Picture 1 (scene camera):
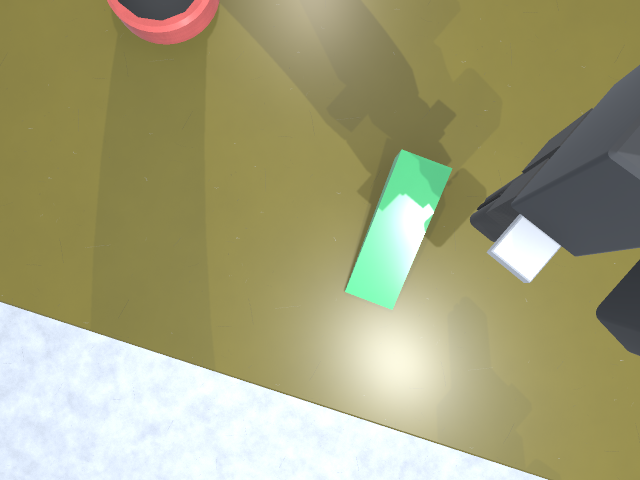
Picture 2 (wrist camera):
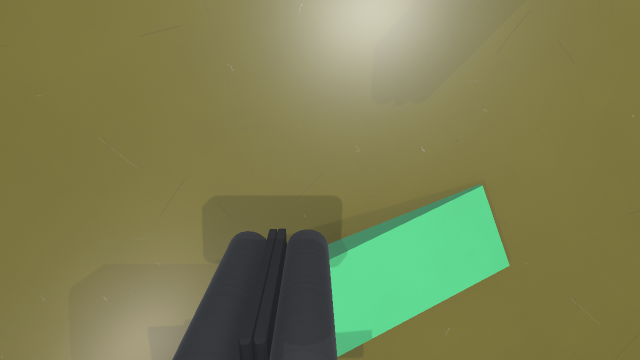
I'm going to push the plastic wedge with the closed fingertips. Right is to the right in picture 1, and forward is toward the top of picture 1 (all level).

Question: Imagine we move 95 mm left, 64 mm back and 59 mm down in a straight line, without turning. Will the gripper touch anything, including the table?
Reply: No
